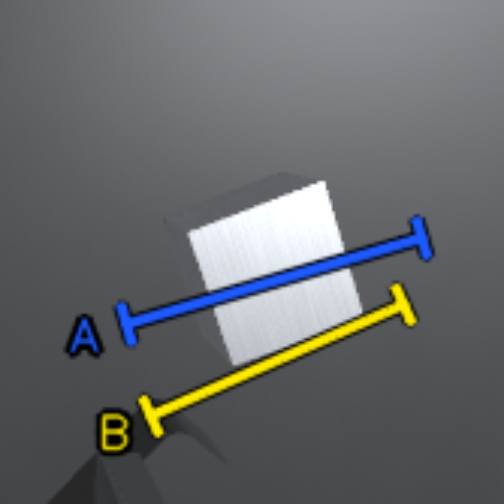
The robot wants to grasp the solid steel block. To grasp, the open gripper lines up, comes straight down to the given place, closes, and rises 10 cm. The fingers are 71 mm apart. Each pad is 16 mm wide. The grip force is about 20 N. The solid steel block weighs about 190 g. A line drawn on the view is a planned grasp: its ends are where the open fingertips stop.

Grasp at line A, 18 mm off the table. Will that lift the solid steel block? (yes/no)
yes
